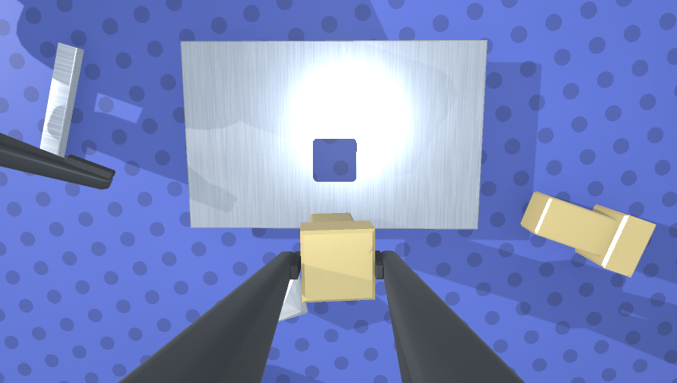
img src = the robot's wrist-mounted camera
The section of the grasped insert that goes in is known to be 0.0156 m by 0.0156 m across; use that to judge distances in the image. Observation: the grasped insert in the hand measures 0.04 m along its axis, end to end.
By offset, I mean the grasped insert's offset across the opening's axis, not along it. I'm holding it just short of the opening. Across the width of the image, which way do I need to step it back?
To the right.
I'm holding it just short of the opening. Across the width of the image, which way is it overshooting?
To the left.
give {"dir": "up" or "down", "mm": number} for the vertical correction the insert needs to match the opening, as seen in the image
{"dir": "up", "mm": 27}
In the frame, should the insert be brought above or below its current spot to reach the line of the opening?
Above
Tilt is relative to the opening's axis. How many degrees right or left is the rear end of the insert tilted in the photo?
5° right.
